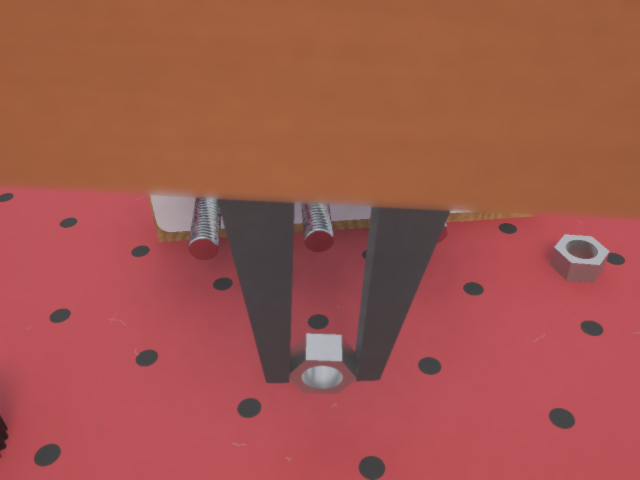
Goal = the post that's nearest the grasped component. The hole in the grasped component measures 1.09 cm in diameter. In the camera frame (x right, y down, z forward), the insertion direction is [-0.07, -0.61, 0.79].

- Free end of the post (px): x=319, y=241
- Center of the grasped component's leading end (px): x=322, y=350
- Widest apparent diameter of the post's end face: 29 px
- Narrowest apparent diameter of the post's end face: 23 px
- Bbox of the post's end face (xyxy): [304, 229, 333, 252]
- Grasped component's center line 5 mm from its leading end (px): x=322, y=366
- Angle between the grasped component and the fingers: 98 deg
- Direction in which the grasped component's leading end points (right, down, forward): [0.01, -0.71, 0.70]
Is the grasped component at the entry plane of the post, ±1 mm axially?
No
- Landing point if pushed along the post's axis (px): x=312, y=248
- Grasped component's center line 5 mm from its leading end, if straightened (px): x=323, y=364
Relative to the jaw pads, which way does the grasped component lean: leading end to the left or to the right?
Right
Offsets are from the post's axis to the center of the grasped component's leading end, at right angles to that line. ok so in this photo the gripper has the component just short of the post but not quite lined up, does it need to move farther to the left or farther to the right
farther to the right
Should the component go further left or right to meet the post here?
right
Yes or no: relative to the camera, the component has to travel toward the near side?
Yes
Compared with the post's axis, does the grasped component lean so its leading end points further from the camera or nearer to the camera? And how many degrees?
Nearer, 7 deg
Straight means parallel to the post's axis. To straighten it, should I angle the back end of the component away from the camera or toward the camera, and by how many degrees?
Toward the camera, 7 degrees
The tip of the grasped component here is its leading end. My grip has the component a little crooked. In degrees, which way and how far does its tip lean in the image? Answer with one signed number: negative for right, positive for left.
-5°
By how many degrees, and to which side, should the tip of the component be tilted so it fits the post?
5° to the left
